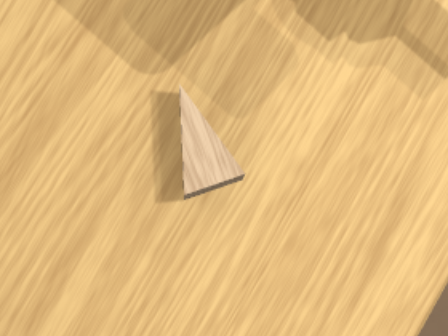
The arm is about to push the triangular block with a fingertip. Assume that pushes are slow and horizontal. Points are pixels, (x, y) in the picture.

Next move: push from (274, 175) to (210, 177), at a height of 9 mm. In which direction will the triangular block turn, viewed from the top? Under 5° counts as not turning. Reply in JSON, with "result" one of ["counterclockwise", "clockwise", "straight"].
{"result": "clockwise"}
